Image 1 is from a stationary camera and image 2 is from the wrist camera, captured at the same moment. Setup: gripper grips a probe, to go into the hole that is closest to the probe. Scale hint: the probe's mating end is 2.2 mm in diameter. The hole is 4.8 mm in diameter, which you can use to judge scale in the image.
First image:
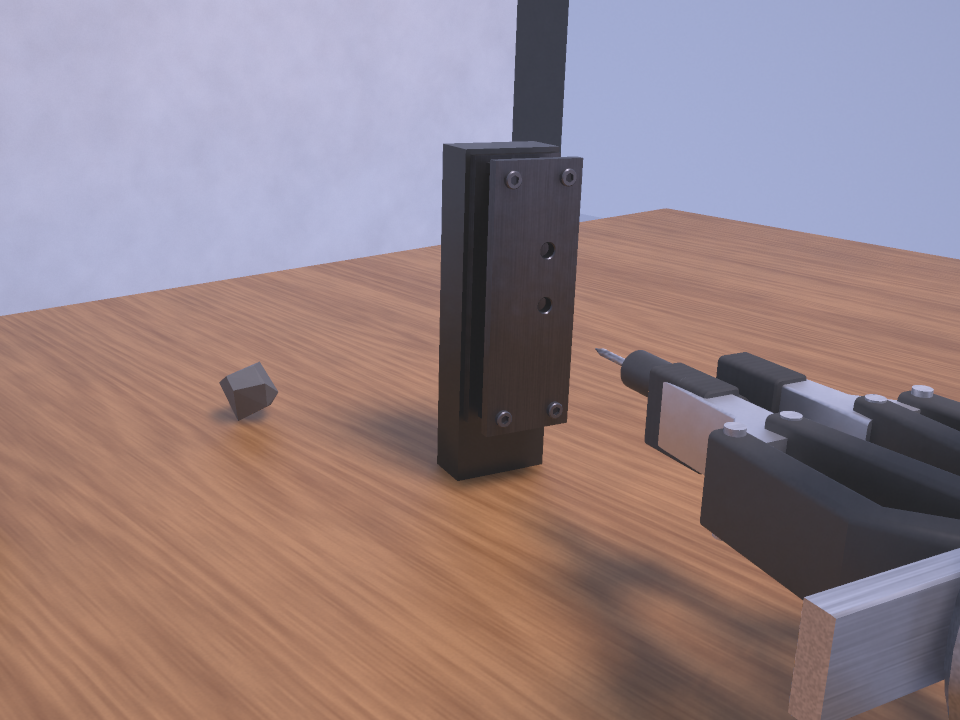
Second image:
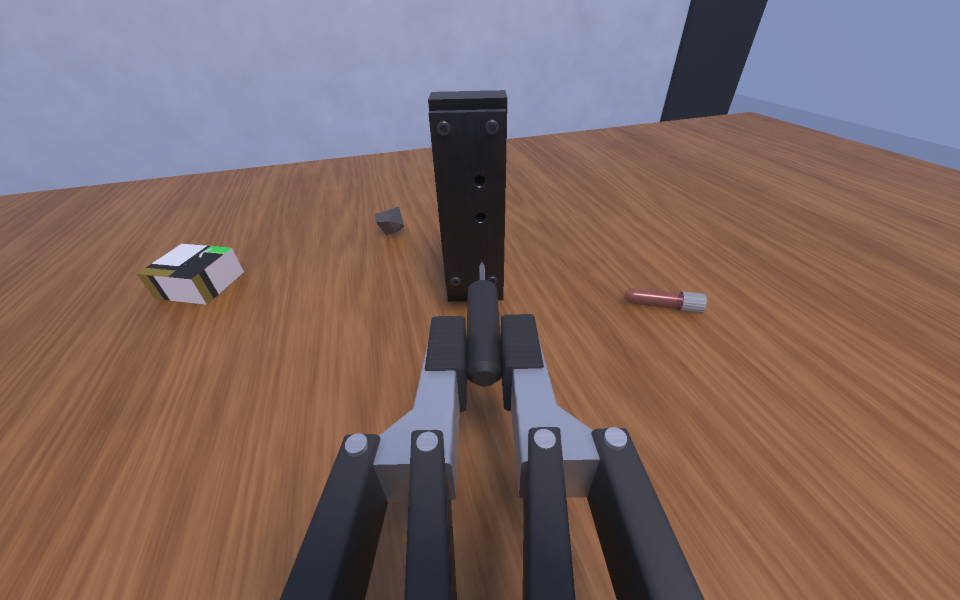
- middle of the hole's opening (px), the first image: [545, 305]
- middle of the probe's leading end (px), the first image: [595, 348]
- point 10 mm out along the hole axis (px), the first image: [562, 313]
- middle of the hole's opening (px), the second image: [480, 217]
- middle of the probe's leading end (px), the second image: [481, 262]
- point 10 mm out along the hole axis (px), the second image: [480, 228]
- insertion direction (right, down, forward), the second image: [-0.02, -0.63, 0.78]
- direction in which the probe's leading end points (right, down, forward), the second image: [-0.01, -0.63, 0.78]
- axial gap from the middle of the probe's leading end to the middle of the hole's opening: 28 mm
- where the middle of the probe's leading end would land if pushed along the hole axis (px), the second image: [480, 229]
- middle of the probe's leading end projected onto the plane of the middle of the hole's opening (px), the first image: [544, 323]
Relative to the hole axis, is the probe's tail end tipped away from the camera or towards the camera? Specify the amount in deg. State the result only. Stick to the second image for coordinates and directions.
0°
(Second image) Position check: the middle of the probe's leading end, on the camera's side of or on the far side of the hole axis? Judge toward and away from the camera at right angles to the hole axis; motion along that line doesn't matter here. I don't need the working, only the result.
far side
